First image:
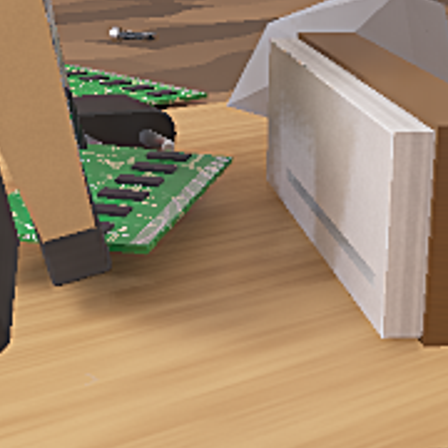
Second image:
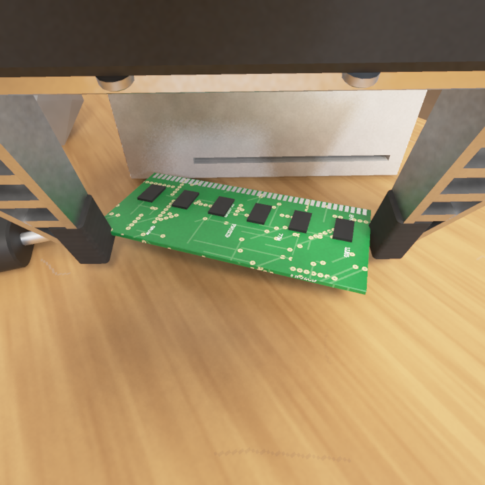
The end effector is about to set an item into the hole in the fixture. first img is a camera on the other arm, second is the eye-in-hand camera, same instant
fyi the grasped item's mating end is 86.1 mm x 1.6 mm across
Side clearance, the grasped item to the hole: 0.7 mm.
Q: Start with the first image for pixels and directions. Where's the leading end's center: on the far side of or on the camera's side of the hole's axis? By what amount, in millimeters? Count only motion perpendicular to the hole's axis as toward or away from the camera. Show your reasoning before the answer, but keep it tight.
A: The first image: leading end at (196, 199), hole at (324, 219)
The second image: leading end at (253, 191), hole at (291, 159)
Let g be the gap along the axis, d the offset away from the first image's camera, and s the offset downward in the first image
s ≈ -5.1 mm
In the first image it looks 29.0 mm out along the axis: 0.98 g + 0.21 d = 29.0
In the second image it looks -17.0 mm across the axis (right is positive): -1.0 d - 0.07 s = -17.0
Solving: g = 25.9 mm, d = 17.4 mm
Answer: 17.4 mm to the far side
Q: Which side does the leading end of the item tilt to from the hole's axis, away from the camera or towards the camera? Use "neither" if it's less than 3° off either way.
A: Towards
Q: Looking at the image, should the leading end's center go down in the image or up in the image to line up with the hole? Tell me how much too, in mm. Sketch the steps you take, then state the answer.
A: Leading end at (196, 199), hole at (324, 219)
Gap along the axis ≈ 25.9 mm
Pushed straight in, it lands at (308, 196)
Its miss has a component of 23.0 px up in the image
Scale that way ≈ 4.47 px/mm
Offset = 23.0 / 4.47 = 5.1 mm
Answer: 5.1 mm down
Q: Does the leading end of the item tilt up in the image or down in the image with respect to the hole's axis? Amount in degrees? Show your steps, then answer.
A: Leading end at (196, 199)
20 mm back along its center line: (111, 190)
If it were straight, that would be at (107, 200)
The difference has a component of 10.2 px up in the image
At about 4.41 px/mm, that's 10.2 / 4.41 = 2.3 mm
Its tail end leans asin(2.3 / 20) = 7° that way, so its leading end points down in the image
Answer: 7° down
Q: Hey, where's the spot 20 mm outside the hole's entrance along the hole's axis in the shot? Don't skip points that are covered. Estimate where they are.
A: (233, 221)
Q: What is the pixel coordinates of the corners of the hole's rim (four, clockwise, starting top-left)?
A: (288, 168), (374, 272), (373, 287), (287, 179)
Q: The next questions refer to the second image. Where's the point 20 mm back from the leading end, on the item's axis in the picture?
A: (235, 220)
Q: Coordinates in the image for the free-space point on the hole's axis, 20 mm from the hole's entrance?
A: (298, 183)
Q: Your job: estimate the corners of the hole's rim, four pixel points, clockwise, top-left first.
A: (194, 157), (388, 154), (386, 161), (195, 163)
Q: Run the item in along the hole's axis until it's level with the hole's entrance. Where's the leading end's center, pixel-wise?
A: (251, 159)
